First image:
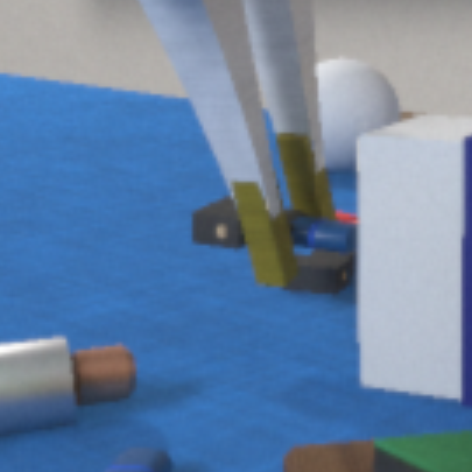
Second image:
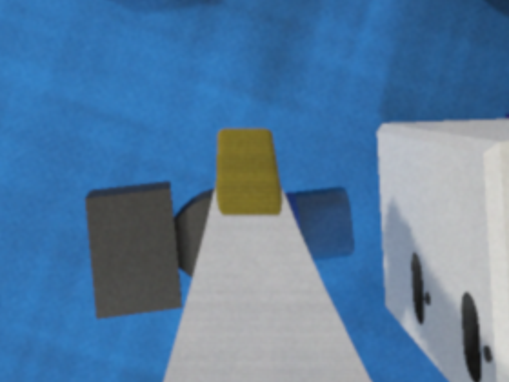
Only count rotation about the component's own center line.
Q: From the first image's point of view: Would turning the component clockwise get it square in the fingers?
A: No
